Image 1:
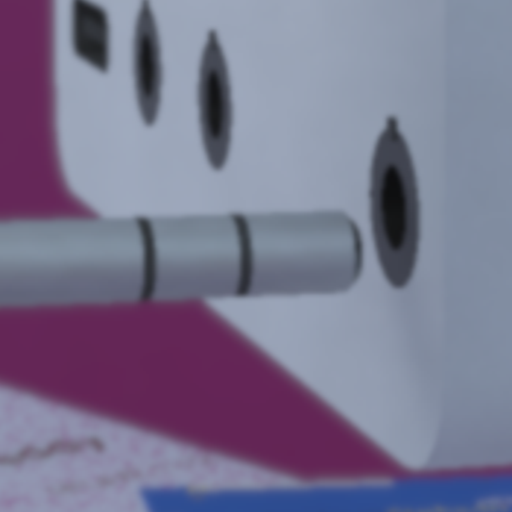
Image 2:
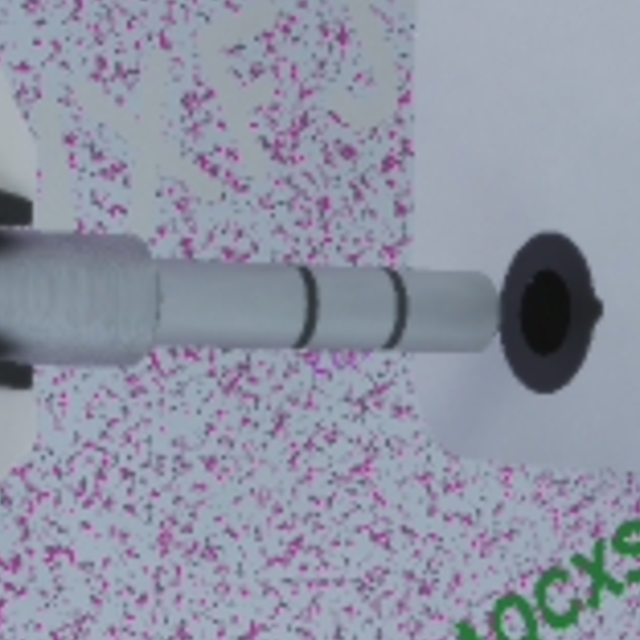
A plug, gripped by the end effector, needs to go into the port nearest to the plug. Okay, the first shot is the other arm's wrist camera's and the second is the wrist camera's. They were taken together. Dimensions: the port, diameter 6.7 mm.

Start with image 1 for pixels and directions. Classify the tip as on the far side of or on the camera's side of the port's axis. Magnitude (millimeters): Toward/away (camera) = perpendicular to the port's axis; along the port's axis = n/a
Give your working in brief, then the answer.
Image 1: tip at (354, 251), port at (394, 207)
Image 2: tip at (486, 312), port at (545, 312)
Let g be the gap along the axis, d the offset away from image 1's camera, and s the offset downward in image 1
s ≈ 3.2 mm
In image 1 it looks 3.2 mm out along the axis: 0.95 g + 0.3 d = 3.2
In image 2 it looks 0.1 mm across the axis (down is positive): -0.97 d + 0.25 s = 0.1
Solving: g = 3.1 mm, d = 0.7 mm
Final answer: 0.7 mm to the far side
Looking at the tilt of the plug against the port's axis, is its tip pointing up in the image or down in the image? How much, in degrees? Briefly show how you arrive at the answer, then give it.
Tip at (354, 251)
20 mm back along its center line: (102, 260)
If it were straight, that would be at (102, 263)
The difference has a component of 2.8 px up in the image
At about 13.29 px/mm, that's 2.8 / 13.29 = 0.2 mm
Its back end leans asin(0.2 / 20) = 1° that way, so its tip points down in the image
Final answer: 1 degree down
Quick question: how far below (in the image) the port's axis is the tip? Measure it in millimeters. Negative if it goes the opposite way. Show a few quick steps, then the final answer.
Tip at (354, 251), port at (394, 207)
Gap along the axis ≈ 3.2 mm
Pushed straight in, it lands at (394, 249)
Its miss has a component of 41.9 px down in the image
Scale that way ≈ 13.04 px/mm
Offset = 41.9 / 13.04 = 3.2 mm
Final answer: 3.2
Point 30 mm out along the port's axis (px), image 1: (14, 224)
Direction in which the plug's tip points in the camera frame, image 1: [0.98, -0.01, 0.19]
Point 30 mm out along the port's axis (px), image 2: (188, 303)
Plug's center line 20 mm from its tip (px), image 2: (256, 305)
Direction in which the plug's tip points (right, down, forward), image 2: [0.93, 0.00, 0.38]
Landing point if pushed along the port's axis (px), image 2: (520, 313)
